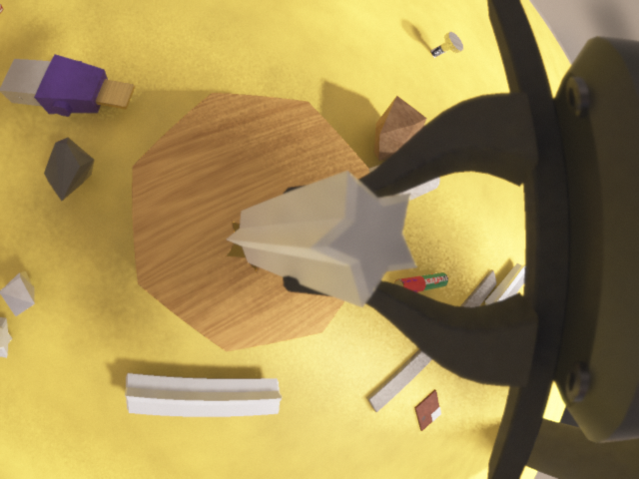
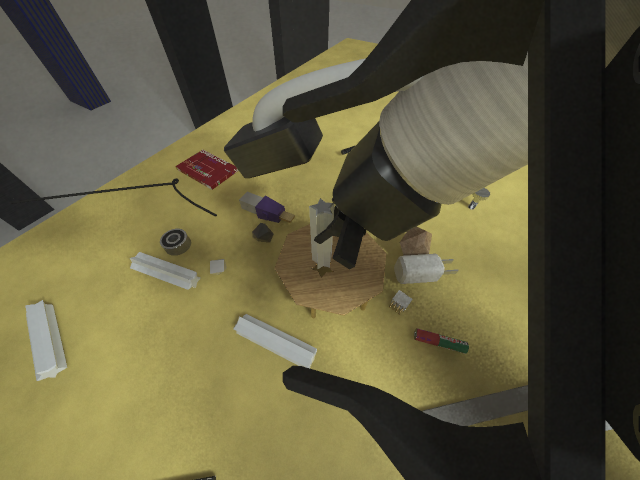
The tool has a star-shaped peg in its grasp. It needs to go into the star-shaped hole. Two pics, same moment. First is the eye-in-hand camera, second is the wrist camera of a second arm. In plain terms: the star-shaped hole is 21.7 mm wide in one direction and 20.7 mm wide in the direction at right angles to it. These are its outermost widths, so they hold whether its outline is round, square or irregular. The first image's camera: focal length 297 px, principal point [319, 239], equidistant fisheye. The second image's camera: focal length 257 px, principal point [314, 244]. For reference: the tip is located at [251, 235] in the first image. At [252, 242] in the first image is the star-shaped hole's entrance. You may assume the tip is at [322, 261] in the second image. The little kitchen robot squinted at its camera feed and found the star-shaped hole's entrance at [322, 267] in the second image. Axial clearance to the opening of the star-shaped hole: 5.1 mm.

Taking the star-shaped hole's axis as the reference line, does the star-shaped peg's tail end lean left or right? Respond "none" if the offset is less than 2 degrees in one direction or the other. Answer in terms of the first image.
none
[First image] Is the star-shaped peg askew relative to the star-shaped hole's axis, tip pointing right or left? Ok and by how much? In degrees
Right, 1.0 degrees
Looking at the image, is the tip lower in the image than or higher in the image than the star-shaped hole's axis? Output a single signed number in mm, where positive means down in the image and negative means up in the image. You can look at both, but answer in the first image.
-2.7
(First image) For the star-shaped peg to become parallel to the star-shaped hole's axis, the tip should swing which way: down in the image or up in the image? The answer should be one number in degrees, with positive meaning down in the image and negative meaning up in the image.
0.9
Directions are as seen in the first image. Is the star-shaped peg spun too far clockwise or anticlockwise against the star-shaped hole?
clockwise
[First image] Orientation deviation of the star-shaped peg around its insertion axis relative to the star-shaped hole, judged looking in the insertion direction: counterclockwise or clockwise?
clockwise
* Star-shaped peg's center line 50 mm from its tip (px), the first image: [305, 236]
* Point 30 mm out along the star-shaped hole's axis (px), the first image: [277, 244]
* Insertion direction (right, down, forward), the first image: [-0.46, 0.00, 0.89]
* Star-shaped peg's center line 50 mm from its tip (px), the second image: [322, 228]
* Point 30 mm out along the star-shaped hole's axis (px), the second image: [323, 249]
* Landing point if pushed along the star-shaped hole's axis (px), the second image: [322, 264]
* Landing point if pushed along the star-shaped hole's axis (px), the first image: [248, 235]
